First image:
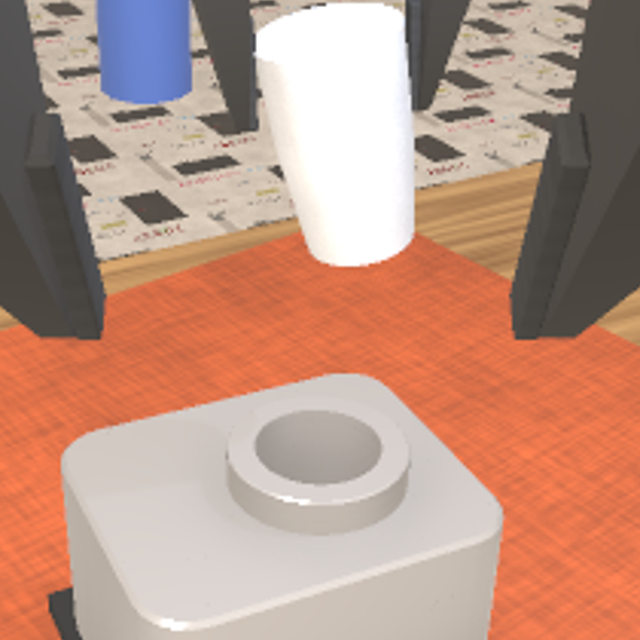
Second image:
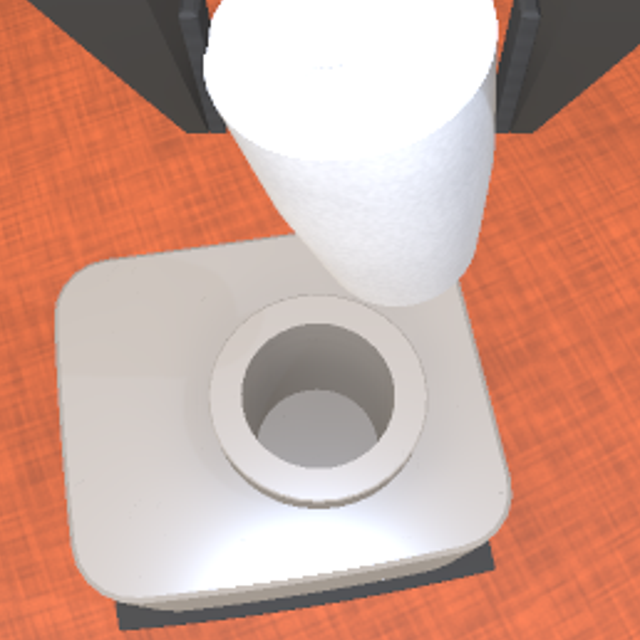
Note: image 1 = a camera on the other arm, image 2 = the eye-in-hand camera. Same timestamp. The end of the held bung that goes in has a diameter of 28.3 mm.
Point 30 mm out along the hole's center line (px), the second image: (319, 341)
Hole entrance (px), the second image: (318, 394)
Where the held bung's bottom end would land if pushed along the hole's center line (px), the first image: (351, 411)
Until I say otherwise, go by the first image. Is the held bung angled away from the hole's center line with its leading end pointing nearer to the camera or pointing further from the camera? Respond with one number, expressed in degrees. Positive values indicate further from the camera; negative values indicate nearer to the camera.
4
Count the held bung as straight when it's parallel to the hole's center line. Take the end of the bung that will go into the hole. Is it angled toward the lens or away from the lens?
Away from the lens
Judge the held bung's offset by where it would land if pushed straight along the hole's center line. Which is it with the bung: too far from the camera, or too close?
Too far from the camera, 14.5 mm.
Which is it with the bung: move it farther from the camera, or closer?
Move it closer to the camera, 14.5 mm.
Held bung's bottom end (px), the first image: (360, 237)
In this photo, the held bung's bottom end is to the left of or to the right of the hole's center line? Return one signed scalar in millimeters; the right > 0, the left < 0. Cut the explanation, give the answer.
7.3
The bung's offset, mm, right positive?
7.3 mm
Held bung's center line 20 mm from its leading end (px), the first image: (346, 153)
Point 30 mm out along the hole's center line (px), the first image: (322, 329)
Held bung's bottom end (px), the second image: (399, 233)
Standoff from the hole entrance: 44.5 mm
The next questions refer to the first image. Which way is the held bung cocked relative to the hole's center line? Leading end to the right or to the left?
Right
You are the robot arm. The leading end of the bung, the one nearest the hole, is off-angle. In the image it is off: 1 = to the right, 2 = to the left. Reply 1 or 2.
1
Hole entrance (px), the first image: (318, 445)
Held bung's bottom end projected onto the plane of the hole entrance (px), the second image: (378, 337)
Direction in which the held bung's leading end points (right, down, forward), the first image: [0.17, 0.81, 0.57]
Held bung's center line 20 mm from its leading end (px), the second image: (381, 163)
